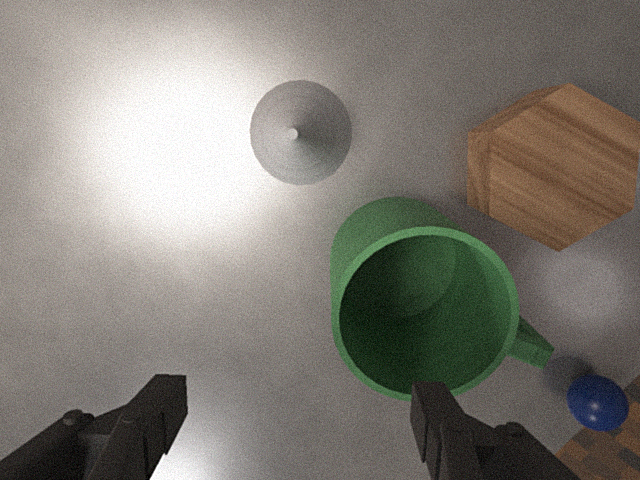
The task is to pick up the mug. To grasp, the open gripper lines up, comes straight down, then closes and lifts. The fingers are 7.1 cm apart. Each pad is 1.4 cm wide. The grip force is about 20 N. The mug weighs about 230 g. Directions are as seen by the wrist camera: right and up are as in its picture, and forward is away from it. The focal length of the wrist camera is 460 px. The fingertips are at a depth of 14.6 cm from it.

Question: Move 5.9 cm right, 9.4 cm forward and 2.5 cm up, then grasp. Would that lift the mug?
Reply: No

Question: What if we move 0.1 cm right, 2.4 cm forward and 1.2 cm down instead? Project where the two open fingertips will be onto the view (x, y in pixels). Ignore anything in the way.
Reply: [209, 404] and [401, 410]

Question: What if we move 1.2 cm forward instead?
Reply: [197, 382] and [403, 387]

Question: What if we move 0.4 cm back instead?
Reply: [183, 399] and [413, 405]
